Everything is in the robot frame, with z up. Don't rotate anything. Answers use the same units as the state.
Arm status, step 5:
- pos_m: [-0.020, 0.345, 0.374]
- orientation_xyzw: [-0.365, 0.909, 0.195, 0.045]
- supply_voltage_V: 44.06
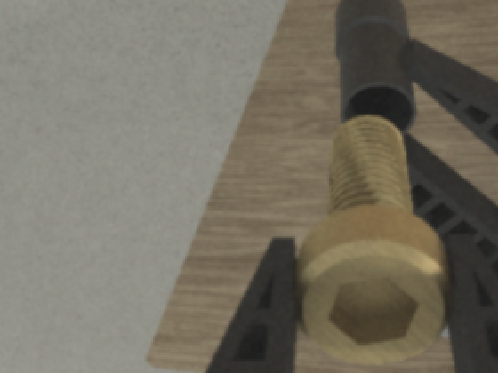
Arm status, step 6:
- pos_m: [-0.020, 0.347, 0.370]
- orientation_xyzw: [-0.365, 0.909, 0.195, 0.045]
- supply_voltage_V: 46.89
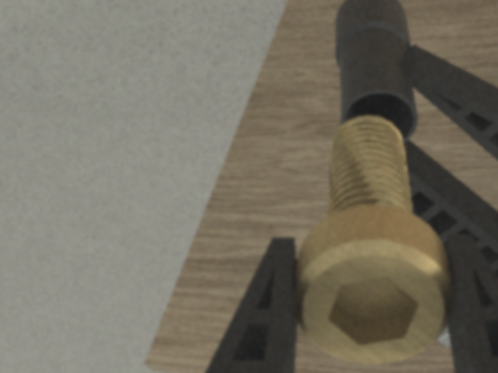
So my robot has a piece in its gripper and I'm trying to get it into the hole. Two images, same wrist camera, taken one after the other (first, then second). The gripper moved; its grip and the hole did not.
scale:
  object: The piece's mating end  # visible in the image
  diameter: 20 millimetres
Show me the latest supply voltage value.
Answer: 46.89 V
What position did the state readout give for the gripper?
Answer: [-0.020, 0.347, 0.370]
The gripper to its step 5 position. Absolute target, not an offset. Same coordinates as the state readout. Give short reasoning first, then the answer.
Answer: Now at [-0.020, 0.347, 0.370]
Move by [0.000, -0.002, 0.004]
x: -0.020 + 0.000 = -0.020
y: 0.347 - 0.002 = 0.345
z: 0.370 + 0.004 = 0.374
Final answer: [-0.020, 0.345, 0.374]
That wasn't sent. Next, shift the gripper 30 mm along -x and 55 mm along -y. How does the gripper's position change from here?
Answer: [-0.030, -0.055, 0.000]
